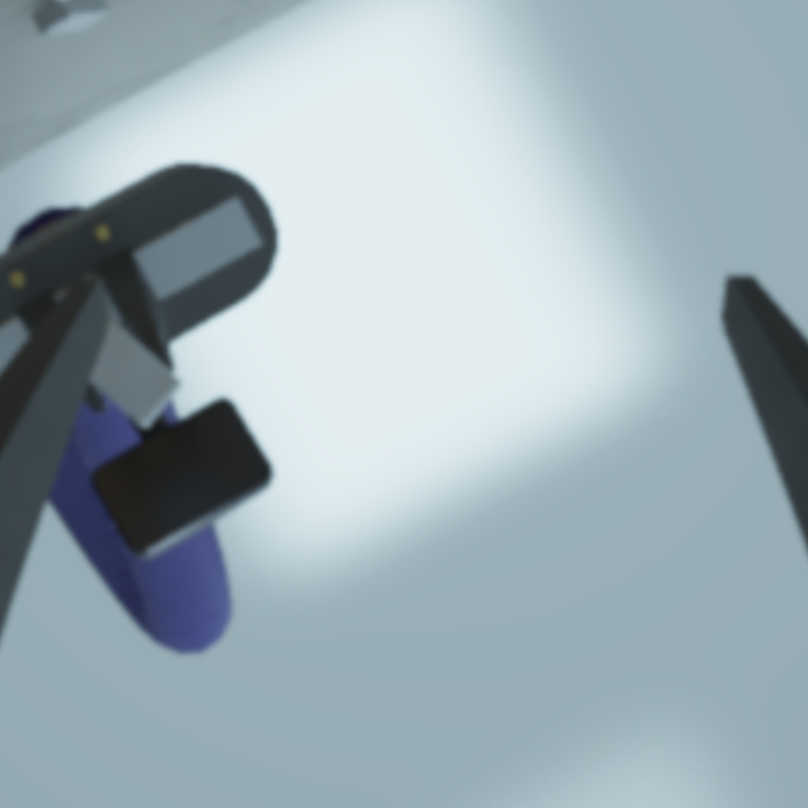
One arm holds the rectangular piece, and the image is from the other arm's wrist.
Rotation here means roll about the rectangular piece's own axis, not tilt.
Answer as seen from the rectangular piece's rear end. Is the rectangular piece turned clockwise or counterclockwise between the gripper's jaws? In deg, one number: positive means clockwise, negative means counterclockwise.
+20
